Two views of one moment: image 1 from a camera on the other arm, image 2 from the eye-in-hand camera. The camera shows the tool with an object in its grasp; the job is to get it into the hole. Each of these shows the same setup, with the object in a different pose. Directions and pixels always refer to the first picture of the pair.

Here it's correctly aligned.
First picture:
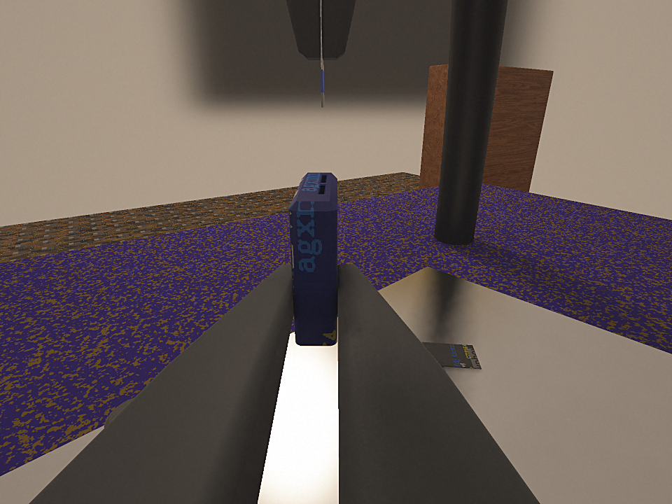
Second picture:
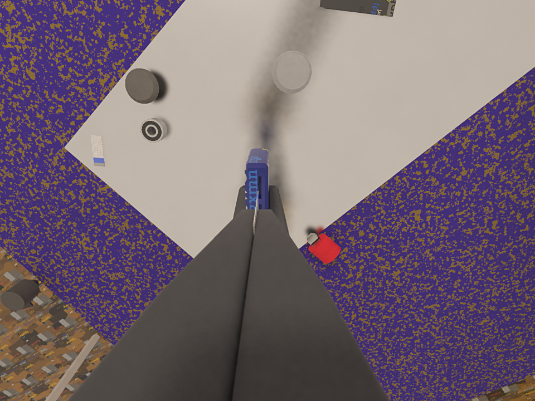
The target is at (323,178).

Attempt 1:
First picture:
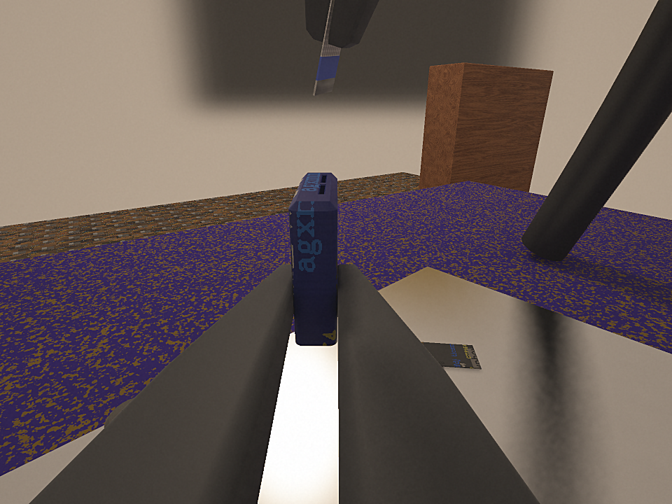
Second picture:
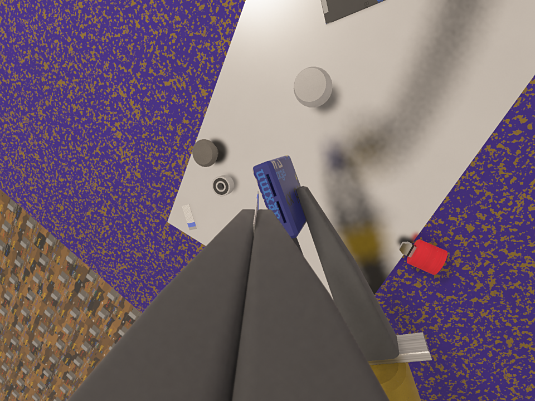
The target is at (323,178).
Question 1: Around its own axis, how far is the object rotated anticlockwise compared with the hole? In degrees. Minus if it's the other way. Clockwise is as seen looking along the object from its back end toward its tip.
-23
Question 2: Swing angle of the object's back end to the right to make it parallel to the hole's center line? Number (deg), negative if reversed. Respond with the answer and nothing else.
-13
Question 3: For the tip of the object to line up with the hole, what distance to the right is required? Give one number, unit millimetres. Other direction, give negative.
-0.1
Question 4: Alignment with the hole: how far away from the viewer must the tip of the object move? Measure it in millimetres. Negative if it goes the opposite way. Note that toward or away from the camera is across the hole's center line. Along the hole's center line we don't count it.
4.1
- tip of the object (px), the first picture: (323,93)
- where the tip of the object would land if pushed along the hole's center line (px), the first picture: (324,180)
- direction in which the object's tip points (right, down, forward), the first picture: [-0.23, 0.79, 0.57]

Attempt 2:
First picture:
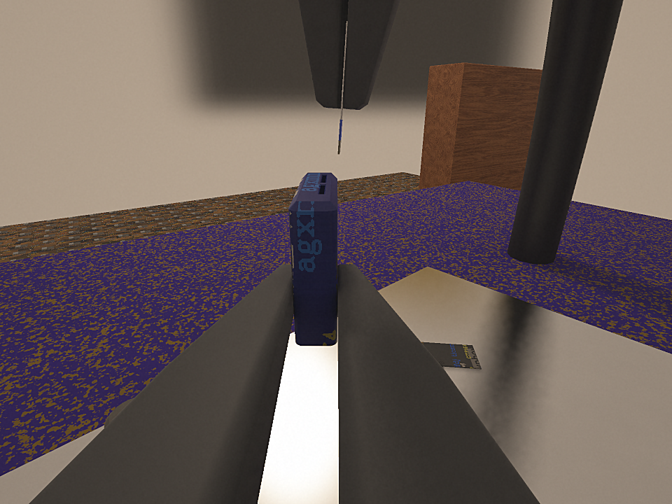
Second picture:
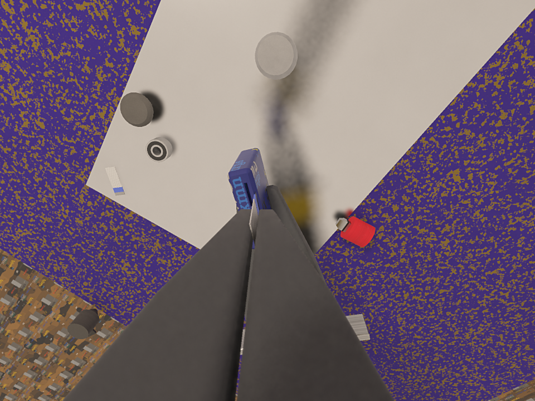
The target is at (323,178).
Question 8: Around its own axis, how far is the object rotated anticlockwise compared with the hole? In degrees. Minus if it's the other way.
-2
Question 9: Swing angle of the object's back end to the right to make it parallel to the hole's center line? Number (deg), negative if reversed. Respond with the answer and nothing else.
-4
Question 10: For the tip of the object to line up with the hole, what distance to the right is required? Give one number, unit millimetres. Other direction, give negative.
-5.1
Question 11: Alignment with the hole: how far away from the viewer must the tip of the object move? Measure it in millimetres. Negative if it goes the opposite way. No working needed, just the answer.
1.7
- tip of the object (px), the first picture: (339,152)
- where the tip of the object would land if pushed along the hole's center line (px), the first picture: (339,179)
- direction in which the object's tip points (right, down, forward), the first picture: [-0.06, 0.94, 0.34]

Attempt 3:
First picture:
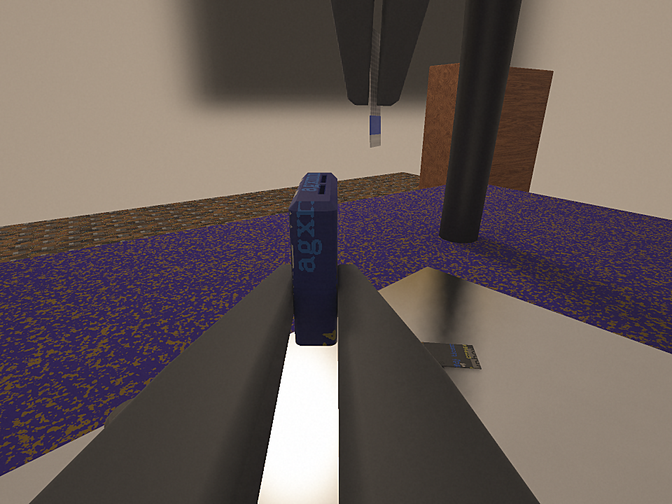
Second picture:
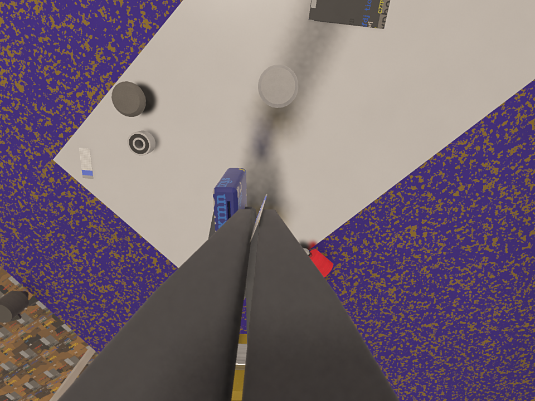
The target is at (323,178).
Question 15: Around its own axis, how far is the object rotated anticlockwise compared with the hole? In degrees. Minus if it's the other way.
-21
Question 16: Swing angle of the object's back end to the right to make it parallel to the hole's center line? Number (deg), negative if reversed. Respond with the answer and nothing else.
2
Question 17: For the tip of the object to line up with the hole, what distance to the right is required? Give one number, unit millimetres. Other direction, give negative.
-17.3
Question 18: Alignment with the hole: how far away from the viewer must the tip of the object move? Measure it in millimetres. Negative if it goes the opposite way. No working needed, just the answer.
-8.9
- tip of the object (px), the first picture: (375,146)
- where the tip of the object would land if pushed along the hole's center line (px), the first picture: (374,174)
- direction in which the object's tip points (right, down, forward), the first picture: [0.04, 0.95, 0.32]
